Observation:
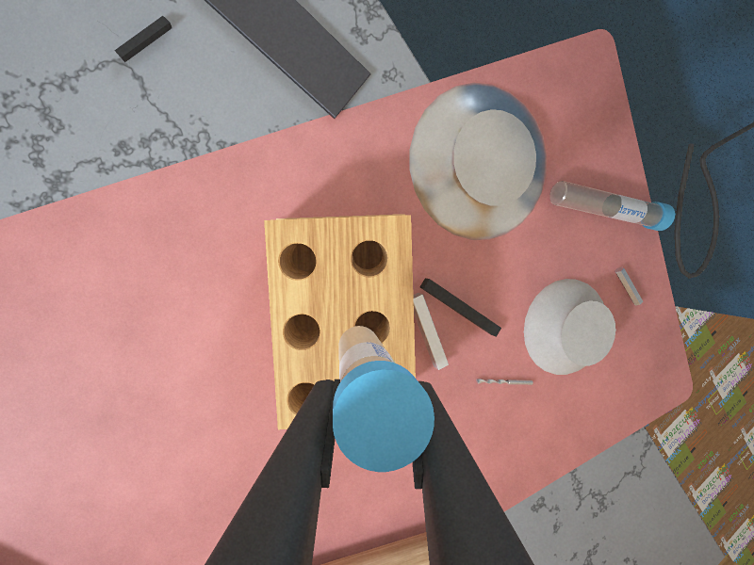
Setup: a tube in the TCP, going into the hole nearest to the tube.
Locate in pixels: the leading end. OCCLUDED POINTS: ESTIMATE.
[358, 345]
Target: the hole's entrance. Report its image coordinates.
[372, 328]
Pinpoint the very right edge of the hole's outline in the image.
[390, 328]
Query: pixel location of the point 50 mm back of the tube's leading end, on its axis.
[365, 366]
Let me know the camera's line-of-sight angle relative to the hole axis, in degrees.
13°
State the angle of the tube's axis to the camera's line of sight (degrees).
9°
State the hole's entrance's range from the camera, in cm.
25.1 cm
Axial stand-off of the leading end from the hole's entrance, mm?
Hard to tell from nearly end-on: roughly 21 to 47 mm. A look from the side would settle it.
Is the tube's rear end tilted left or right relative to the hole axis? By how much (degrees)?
Right, 3°
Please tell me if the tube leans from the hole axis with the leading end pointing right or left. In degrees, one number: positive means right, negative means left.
-3
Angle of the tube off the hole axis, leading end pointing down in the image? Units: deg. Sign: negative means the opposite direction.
6
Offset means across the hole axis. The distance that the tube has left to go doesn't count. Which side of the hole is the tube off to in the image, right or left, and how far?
Left, 8.2 mm
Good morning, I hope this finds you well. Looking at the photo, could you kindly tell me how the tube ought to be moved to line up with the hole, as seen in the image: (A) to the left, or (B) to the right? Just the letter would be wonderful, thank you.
B
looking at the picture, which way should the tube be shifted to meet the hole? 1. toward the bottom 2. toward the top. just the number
1
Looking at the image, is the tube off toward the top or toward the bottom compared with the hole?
It's off toward the top of the image.
